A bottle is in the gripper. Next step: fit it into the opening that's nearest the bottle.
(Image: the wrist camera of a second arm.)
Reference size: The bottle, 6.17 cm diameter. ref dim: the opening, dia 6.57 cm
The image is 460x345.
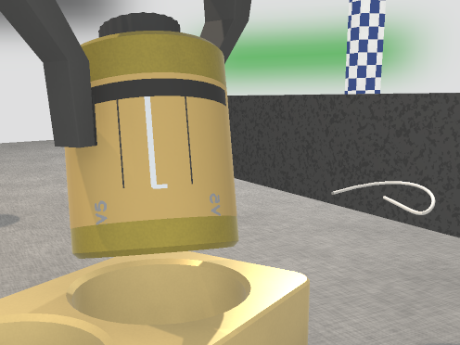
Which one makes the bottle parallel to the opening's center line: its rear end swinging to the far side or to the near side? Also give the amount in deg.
Near side, 16°
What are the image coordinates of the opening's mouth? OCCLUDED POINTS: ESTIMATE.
[158, 286]
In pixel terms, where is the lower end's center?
[156, 252]
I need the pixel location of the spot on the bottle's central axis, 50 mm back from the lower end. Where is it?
[146, 119]
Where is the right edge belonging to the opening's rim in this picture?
[244, 282]
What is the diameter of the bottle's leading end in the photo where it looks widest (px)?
155 px
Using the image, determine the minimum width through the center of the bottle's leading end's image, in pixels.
3 px
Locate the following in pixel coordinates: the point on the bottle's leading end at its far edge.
[157, 251]
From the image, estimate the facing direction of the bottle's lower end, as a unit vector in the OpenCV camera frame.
[0.08, 1.00, -0.03]
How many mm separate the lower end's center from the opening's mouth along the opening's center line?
13.8 mm
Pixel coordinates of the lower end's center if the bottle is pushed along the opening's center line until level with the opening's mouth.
[157, 287]
